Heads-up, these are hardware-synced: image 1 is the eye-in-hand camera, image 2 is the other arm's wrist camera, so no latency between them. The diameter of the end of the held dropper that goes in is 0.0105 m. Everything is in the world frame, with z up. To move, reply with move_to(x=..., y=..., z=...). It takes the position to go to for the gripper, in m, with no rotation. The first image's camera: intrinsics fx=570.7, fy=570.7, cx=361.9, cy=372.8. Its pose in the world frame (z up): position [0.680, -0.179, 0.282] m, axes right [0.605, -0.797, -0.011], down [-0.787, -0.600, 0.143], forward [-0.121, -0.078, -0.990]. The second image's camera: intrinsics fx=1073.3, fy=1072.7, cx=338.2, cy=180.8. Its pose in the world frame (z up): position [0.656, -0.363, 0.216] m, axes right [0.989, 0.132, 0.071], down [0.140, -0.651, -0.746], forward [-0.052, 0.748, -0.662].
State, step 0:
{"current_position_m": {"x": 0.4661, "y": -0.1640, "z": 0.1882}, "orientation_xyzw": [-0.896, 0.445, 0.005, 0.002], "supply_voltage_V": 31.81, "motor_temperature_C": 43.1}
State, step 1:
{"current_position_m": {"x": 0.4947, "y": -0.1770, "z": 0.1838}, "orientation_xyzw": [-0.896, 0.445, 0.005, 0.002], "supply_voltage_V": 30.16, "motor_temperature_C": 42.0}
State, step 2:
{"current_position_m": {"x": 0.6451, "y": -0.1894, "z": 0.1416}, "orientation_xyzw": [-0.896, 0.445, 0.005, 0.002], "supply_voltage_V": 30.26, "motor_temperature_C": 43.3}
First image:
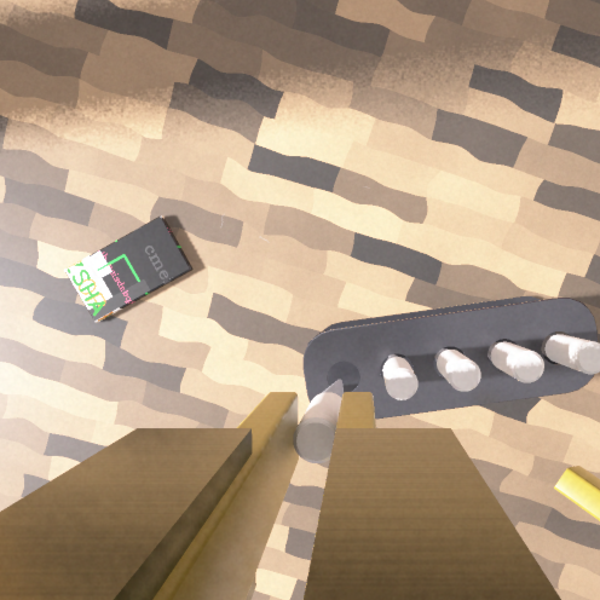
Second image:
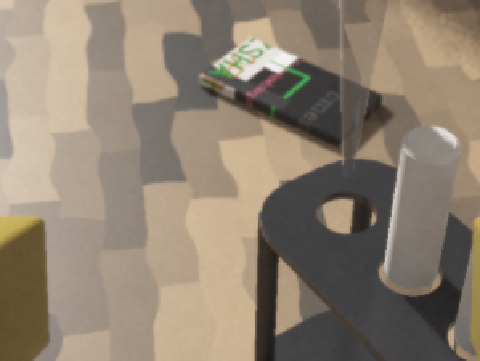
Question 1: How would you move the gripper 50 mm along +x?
move_to(x=0.6951, y=-0.1894, z=0.1416)
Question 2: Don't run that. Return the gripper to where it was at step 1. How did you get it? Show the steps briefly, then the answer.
Now at {"x": 0.6451, "y": -0.1894, "z": 0.1416}
Move by {"x": -0.1504, "y": 0.0124, "z": 0.0422}
x: 0.6451 - 0.1504 = 0.4947
y: -0.1894 + 0.0124 = -0.1770
z: 0.1416 + 0.0422 = 0.1838
Final answer: move_to(x=0.4947, y=-0.1770, z=0.1838)
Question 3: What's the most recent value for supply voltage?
30.26 V
